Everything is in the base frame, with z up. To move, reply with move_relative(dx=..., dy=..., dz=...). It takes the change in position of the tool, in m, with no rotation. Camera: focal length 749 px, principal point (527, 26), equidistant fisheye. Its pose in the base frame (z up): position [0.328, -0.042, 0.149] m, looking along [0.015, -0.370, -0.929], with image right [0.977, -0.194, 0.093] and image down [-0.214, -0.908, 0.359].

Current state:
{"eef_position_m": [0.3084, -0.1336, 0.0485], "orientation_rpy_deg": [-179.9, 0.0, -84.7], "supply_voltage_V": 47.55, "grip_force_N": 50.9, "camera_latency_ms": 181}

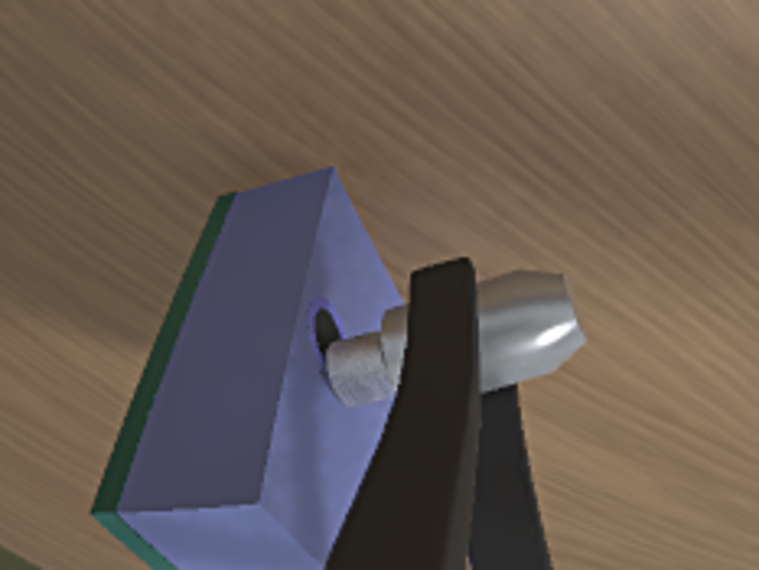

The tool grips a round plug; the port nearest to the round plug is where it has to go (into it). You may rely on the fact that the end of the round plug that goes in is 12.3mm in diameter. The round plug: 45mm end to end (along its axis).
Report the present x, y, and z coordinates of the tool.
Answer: [0.3084, -0.1336, 0.0485]
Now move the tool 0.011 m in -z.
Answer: move_relative(dx=0.0000, dy=0.0000, dz=-0.0110)
